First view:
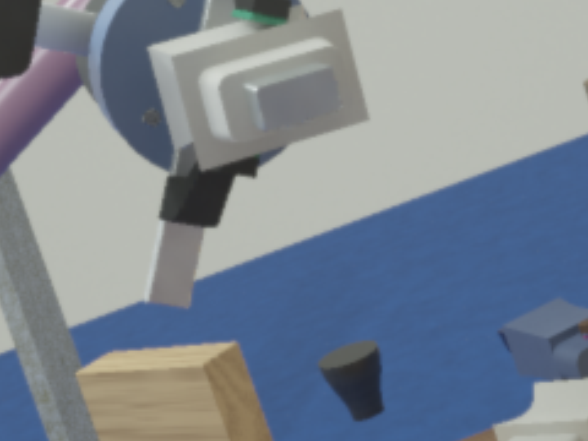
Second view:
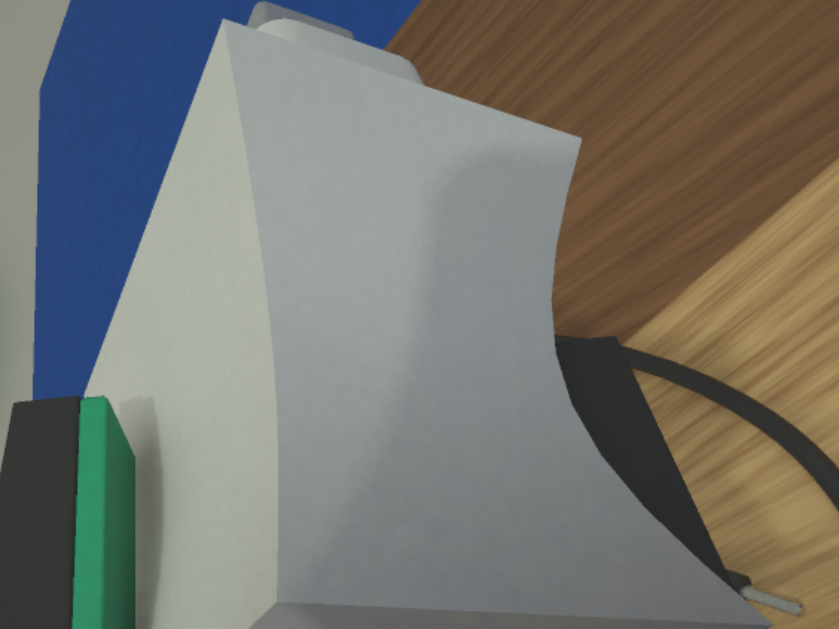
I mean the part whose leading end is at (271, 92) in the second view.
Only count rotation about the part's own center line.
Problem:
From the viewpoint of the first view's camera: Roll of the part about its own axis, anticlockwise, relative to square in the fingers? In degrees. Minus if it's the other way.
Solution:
26
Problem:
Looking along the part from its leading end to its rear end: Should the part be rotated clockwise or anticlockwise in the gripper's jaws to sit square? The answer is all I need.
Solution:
clockwise
